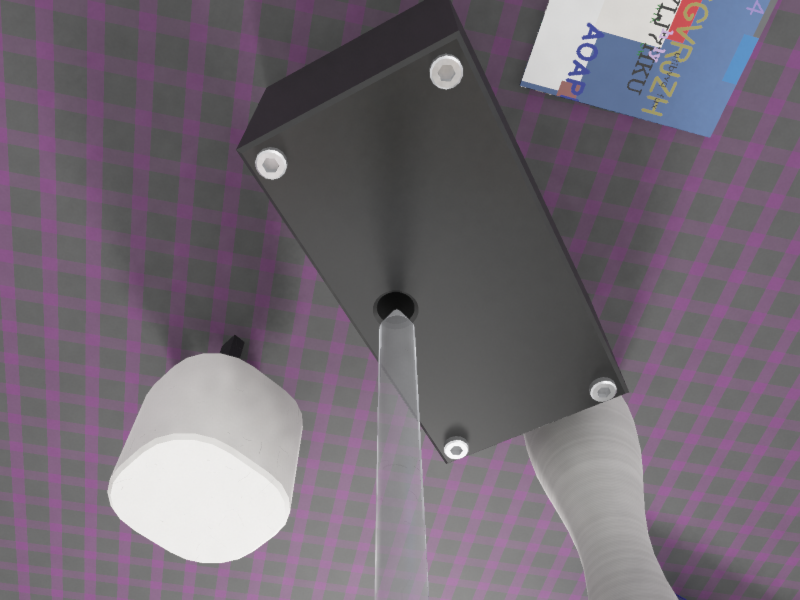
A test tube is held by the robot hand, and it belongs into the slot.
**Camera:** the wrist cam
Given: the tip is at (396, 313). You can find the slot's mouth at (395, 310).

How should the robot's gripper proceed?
It's lined up and straight, so guide it straight in.
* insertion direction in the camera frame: [-0.01, -0.52, 0.85]
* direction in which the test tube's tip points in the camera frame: [-0.01, -0.52, 0.85]
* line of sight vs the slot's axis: 32 deg
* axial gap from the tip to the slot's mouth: 1.2 mm
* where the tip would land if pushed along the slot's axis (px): (396, 310)
